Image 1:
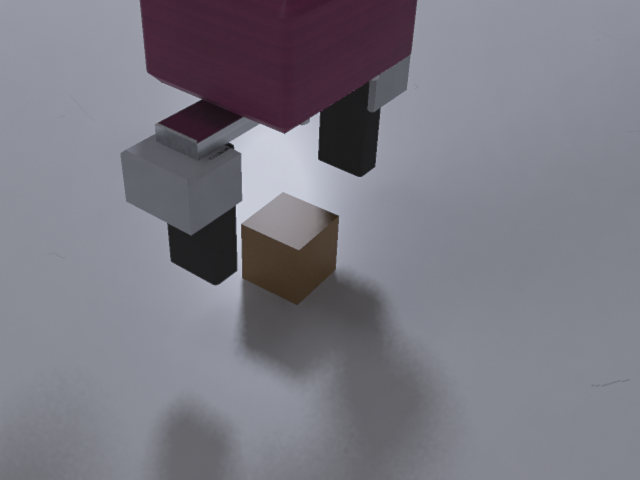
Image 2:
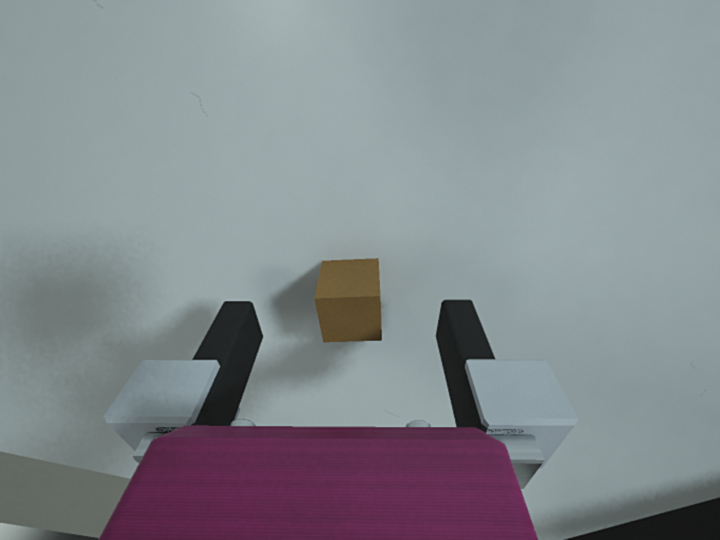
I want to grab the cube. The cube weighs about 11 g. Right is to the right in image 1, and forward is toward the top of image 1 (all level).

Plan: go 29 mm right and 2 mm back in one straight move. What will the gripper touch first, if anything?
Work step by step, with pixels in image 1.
Path of the gripper's tip: [281, 209] to [370, 214]
Height above the table: 26 mm to 26 mm
Nothing is in the way.
Answer: Nothing
